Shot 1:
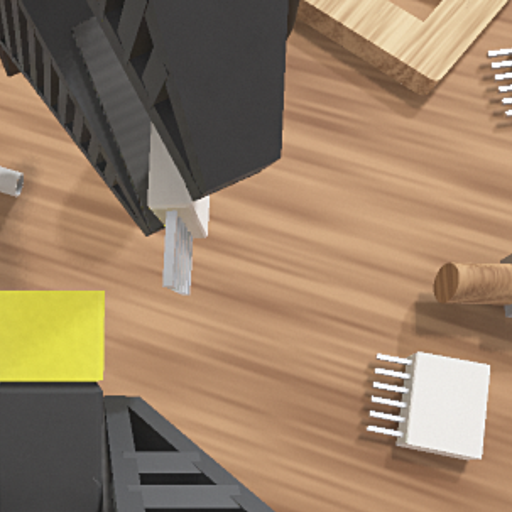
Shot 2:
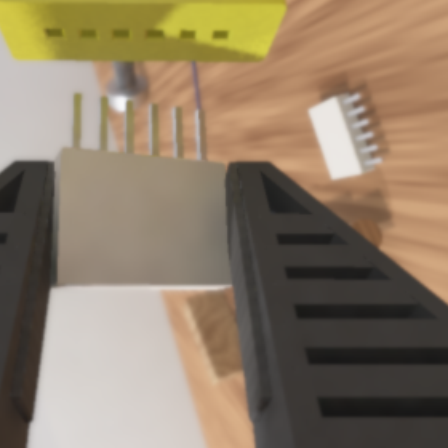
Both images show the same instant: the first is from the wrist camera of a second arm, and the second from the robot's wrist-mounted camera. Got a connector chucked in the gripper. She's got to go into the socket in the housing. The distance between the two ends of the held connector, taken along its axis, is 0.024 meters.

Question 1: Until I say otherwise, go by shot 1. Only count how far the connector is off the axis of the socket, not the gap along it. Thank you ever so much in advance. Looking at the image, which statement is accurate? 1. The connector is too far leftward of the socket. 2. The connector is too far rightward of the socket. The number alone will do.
2

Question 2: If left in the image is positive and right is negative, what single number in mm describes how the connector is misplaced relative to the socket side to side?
-16 mm

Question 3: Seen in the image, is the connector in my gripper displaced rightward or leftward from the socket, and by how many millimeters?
Rightward, 16 mm

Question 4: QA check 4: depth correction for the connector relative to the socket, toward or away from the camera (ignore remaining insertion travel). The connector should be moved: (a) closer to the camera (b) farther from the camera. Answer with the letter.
a

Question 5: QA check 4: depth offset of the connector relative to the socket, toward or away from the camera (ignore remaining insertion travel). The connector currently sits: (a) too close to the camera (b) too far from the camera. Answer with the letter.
b
